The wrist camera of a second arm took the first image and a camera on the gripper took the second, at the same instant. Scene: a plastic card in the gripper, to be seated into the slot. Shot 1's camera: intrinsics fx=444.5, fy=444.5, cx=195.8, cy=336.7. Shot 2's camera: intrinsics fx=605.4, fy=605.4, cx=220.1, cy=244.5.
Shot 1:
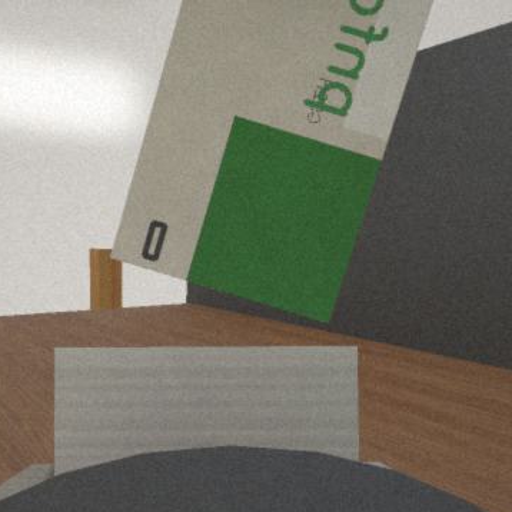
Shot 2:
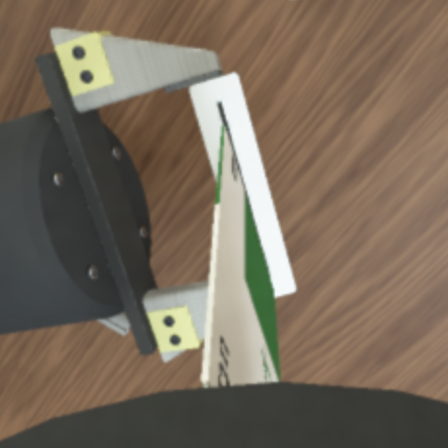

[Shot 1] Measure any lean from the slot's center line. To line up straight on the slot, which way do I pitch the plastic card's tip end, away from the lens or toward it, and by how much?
Toward the lens, 6°
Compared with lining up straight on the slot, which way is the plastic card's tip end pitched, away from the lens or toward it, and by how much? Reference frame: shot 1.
Away from the lens, 6°
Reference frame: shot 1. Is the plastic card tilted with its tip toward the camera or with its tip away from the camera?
It's tilted 6° with its tip away from the camera.
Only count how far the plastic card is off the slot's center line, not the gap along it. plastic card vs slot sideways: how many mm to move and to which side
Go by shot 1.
3.4 mm, left
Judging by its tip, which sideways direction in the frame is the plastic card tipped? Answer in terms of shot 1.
Left
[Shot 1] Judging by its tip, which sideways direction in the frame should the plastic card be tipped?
Right
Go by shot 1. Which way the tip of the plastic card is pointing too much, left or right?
It points too much to the left.
